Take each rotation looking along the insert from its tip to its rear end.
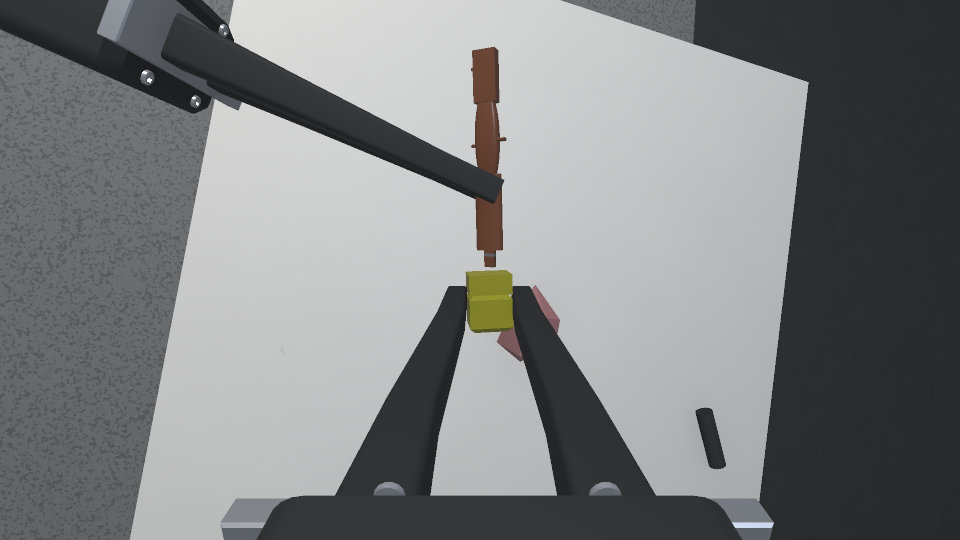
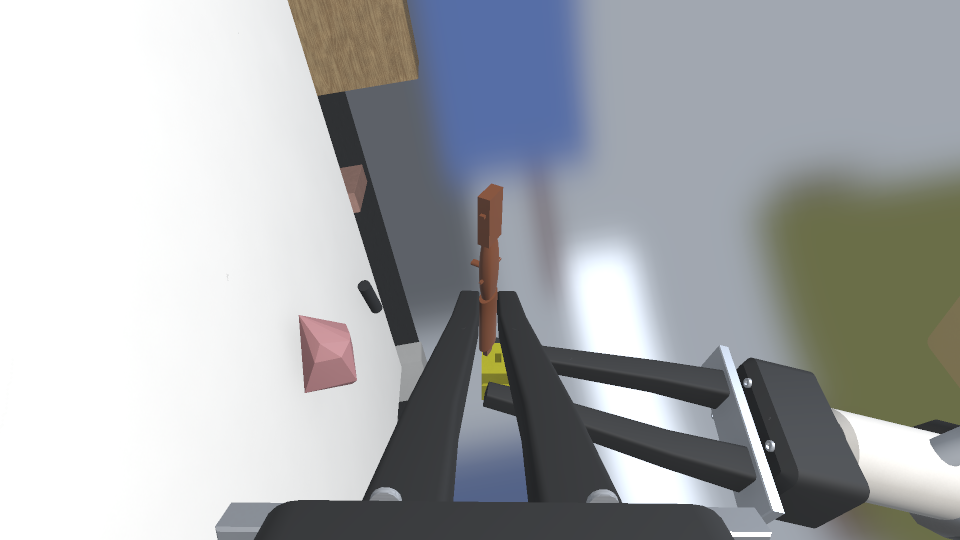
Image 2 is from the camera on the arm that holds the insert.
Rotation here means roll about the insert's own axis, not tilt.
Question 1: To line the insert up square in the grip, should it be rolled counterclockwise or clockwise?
Clockwise
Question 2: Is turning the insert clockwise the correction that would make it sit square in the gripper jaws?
Yes
